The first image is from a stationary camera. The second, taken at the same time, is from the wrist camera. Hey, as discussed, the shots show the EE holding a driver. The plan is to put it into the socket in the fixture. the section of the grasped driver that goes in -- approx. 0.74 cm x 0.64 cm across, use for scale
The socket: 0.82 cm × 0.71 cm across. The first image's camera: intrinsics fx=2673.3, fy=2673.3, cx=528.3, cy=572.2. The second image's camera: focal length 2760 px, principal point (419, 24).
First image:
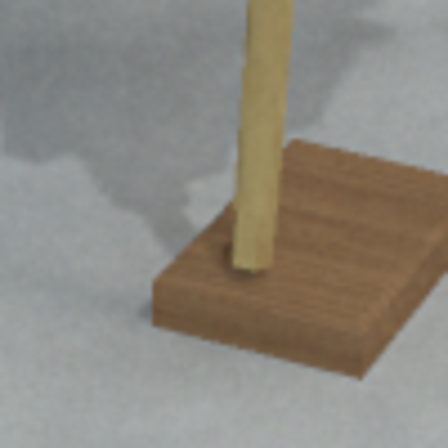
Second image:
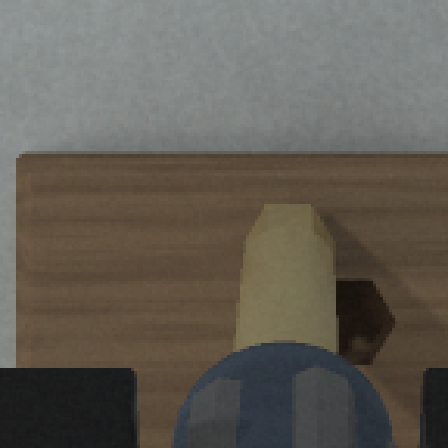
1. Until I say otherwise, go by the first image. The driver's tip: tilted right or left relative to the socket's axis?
Left
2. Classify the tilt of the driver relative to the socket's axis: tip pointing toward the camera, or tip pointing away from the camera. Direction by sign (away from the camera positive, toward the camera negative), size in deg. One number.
-8
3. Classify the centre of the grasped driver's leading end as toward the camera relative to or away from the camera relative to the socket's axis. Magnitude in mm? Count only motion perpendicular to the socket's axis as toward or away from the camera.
Toward, 8.5 mm
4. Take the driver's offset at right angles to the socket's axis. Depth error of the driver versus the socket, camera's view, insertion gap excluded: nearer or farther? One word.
nearer
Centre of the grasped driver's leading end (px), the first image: (251, 264)
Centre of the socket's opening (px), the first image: (243, 251)
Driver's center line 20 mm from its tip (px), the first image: (259, 150)
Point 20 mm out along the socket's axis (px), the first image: (242, 145)
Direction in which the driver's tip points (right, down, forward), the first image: [-0.12, 0.87, 0.48]
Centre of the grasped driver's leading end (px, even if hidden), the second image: (289, 239)
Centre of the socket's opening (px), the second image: (347, 321)
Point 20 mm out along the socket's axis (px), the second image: (352, 353)
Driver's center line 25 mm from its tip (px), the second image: (287, 321)
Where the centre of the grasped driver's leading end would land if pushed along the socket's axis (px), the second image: (289, 237)
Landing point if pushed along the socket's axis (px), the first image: (251, 277)
